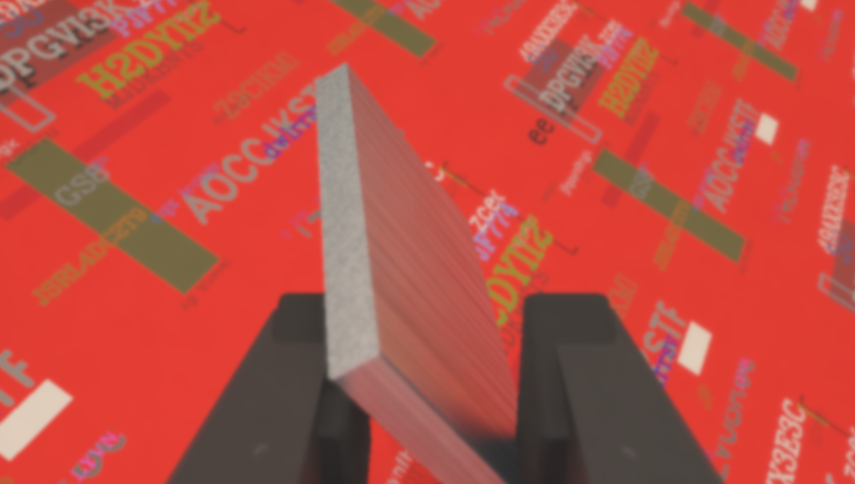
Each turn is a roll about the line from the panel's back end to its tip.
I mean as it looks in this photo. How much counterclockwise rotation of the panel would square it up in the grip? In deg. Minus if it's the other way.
-30.6

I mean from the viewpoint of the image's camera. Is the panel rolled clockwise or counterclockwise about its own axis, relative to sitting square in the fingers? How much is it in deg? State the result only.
counterclockwise, 30.6°

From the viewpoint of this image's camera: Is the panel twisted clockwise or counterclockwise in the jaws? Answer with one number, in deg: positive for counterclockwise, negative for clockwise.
+30.6
